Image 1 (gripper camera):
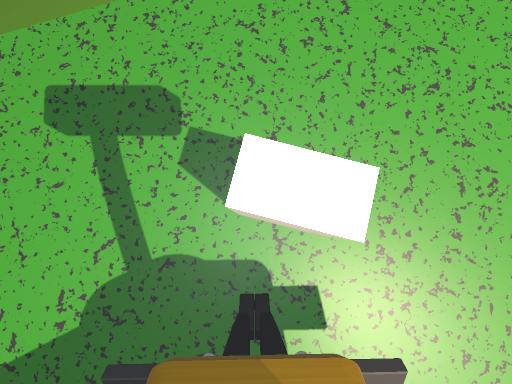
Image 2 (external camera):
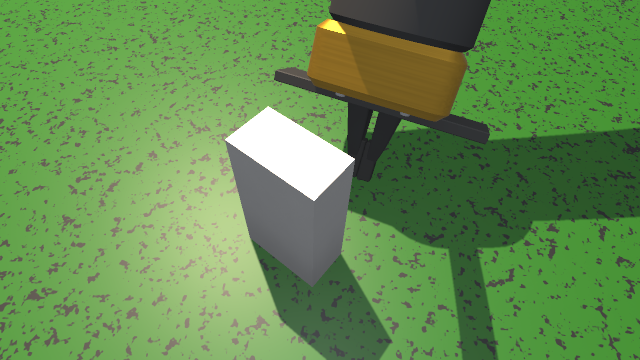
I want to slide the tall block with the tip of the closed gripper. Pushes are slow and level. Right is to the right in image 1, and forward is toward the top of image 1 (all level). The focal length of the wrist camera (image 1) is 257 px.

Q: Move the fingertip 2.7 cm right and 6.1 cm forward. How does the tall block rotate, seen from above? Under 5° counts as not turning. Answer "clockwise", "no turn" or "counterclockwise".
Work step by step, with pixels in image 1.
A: The push goes from [254, 298] to [298, 192].
In image 1, it goes mostly up.
The center of mass is at [286, 198]. Projected to the push's height, it's at [279, 203].
The push's line passes right of the center of mass.
Pushing up, right of the center of mass, turns it counterclockwise.
Answer: counterclockwise
